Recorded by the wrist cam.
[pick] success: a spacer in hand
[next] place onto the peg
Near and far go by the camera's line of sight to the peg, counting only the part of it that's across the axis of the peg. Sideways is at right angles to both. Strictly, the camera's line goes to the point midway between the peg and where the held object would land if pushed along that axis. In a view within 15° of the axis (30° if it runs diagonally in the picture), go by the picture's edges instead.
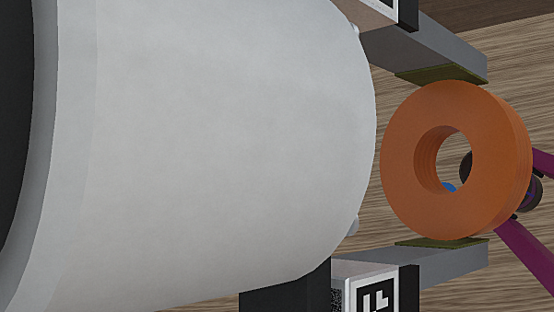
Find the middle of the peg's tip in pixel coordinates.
[476, 167]
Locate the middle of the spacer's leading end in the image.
[462, 162]
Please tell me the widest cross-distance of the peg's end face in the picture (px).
35 px
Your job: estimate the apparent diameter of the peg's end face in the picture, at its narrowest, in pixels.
30 px
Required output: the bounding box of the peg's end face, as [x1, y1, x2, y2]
[461, 150, 492, 184]
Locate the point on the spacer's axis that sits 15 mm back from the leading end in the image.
[441, 160]
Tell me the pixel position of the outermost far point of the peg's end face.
[463, 160]
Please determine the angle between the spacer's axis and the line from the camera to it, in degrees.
29°
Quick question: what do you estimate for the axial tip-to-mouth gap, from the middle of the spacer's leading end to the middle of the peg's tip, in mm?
7.8 mm
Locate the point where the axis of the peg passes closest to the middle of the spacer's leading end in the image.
[467, 162]
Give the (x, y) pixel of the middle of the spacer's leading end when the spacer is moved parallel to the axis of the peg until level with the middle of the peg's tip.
[471, 167]
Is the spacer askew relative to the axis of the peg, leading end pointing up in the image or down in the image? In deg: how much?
Up, 9°
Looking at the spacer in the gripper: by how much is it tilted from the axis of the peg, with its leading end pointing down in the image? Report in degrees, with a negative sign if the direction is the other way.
-9
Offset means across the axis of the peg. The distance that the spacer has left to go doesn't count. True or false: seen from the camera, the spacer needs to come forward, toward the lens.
True
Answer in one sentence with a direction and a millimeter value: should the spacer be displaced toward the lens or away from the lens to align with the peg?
It should be displaced 1.9 mm toward the lens.
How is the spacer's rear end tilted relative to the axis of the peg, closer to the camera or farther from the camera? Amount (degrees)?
Closer, 5°
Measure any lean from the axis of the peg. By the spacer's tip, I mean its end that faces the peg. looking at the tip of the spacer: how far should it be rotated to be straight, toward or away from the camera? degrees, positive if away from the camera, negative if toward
-5°
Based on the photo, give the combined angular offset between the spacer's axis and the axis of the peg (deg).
11°
